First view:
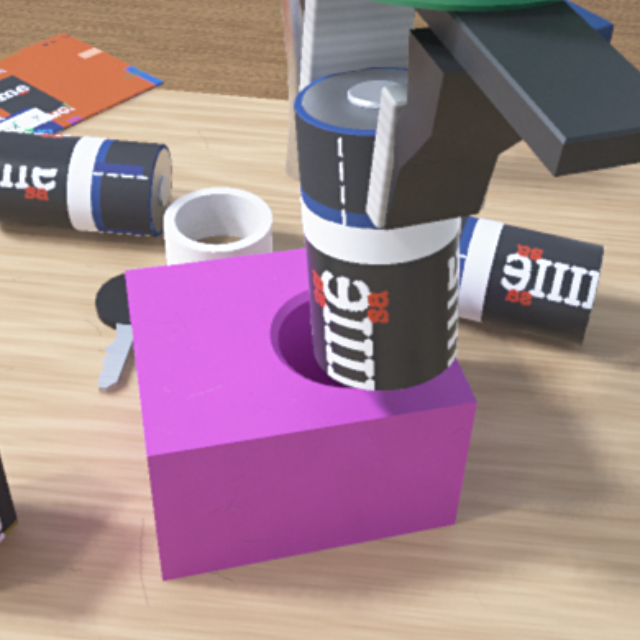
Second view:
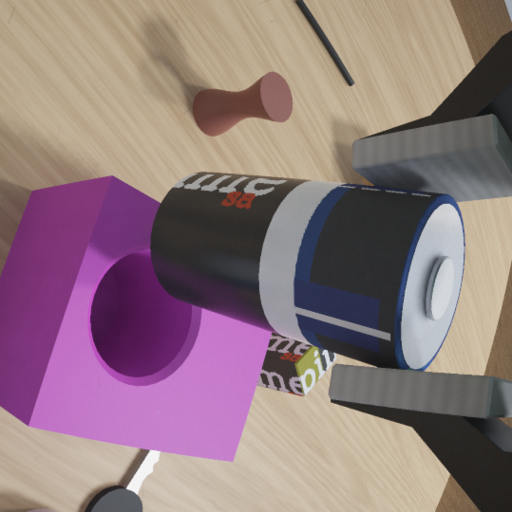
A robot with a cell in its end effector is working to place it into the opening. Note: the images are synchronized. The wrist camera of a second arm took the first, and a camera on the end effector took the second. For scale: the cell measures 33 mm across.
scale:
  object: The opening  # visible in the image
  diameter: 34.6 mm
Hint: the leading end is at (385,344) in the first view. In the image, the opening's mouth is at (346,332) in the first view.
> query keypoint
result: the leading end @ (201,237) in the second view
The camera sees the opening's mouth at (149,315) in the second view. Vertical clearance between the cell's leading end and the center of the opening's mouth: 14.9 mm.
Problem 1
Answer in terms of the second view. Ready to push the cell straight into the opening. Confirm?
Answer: Not yet. Tilt the cell's tail end 8.0° up in the image, pivoting on its leading end. Shift the cell 21.1 mm down in the image and 2.4 mm toward the camera. Then slide it straight in.
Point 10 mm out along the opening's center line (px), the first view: (347,303)
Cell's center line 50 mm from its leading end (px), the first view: (379,147)
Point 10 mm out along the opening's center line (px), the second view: (173,320)
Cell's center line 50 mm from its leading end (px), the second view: (384,276)
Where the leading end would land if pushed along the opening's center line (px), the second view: (163,238)
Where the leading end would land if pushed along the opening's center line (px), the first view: (381,390)
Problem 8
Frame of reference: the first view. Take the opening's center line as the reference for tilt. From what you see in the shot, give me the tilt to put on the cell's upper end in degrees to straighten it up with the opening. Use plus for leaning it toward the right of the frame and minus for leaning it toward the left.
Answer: 5.5°
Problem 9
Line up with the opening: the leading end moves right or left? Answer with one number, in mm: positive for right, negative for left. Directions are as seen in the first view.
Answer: -9.7
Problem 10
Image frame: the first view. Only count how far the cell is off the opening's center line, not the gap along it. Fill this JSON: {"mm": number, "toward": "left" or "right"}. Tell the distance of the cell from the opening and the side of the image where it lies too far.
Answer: {"mm": 9.7, "toward": "right"}
